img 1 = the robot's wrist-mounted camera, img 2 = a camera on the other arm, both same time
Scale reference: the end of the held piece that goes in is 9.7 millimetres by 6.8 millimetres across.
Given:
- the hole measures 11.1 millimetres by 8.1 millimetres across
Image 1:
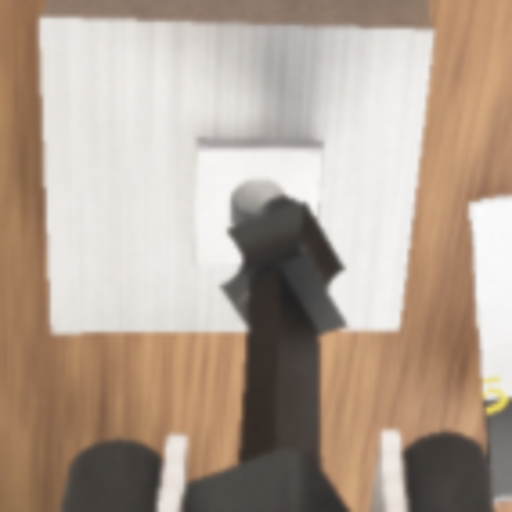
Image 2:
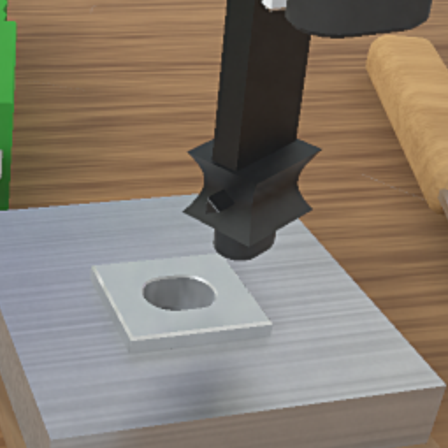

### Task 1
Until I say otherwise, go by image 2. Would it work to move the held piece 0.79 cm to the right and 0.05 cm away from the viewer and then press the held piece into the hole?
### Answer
No. That move goes the wrong way. Swing the held piece's back end 3 deg to the right, pivoting on its tip. Turn it 27 deg clockwise, as seen from its back end. Move the held piece 0.79 cm to the left and 0.05 cm away from the viewer. Then slide it straight in.
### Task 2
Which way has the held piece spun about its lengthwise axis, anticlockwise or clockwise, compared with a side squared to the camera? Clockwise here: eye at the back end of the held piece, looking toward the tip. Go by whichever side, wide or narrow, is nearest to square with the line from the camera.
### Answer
Clockwise
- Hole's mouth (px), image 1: (257, 209)
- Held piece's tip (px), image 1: (287, 219)
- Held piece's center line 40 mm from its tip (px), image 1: (281, 489)
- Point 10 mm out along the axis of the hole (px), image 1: (255, 255)
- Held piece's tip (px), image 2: (243, 244)
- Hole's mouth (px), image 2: (179, 292)
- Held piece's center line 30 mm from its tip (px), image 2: (266, 49)
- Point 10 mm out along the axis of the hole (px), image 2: (188, 236)
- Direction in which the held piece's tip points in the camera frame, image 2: [0.02, 0.84, 0.53]
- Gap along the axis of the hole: 1.05 cm
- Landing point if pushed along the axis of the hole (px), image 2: (232, 303)
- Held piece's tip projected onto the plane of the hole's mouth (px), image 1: (288, 173)
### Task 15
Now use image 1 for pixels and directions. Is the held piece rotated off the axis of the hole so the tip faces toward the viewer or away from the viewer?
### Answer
Toward
